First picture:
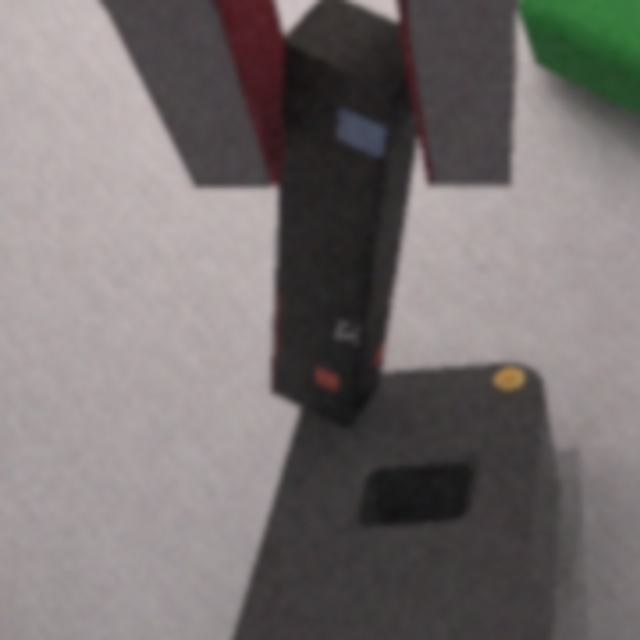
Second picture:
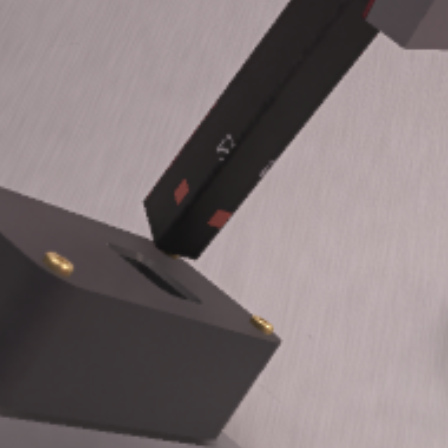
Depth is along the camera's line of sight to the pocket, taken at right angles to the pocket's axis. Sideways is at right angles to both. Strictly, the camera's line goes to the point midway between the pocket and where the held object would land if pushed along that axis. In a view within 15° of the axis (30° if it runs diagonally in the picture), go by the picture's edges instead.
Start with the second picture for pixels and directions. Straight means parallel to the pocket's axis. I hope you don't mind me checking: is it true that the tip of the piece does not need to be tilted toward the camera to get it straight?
No
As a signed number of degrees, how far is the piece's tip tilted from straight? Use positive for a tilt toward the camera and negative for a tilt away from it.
-24°
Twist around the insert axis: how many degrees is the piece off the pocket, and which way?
21°, clockwise
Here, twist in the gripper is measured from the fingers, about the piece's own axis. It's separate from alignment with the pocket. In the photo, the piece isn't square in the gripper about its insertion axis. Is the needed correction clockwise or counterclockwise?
Counterclockwise
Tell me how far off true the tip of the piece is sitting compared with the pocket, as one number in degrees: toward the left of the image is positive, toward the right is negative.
5°
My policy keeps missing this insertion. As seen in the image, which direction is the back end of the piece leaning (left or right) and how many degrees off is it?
Right, 5 degrees
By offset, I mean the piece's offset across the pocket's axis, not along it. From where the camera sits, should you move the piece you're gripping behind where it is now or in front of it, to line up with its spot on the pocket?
In front
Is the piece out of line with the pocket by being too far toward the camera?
No
